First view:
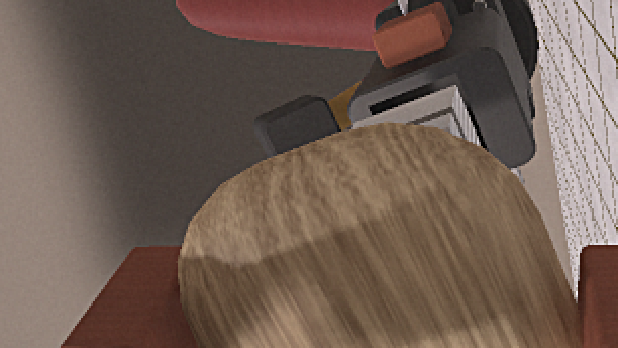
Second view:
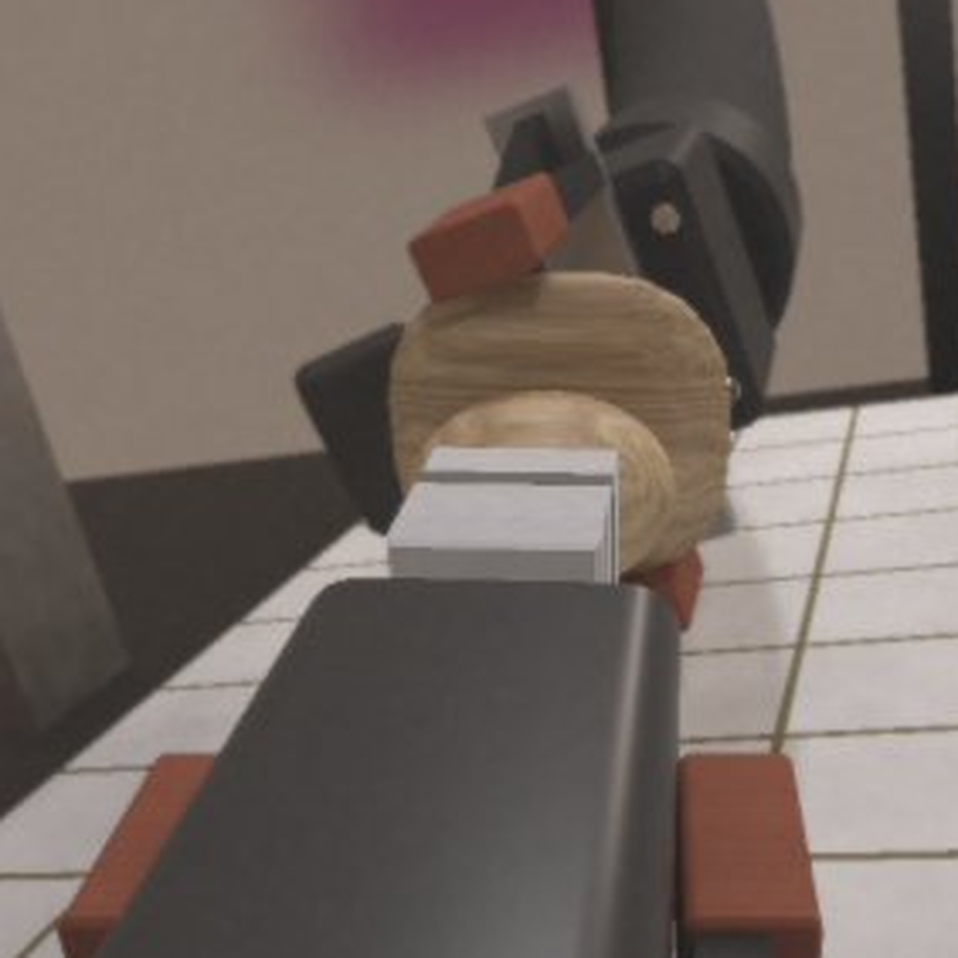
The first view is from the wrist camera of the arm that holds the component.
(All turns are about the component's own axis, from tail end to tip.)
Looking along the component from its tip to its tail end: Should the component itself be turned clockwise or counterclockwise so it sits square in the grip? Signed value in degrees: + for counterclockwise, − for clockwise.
+21.0
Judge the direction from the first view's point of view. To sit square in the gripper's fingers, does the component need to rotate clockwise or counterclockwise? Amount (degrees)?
Clockwise, 21.0°
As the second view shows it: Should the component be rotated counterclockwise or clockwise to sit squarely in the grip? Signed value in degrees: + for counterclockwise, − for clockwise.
+21.0
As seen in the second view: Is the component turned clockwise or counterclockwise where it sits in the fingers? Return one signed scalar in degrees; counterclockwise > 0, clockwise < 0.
-21.0
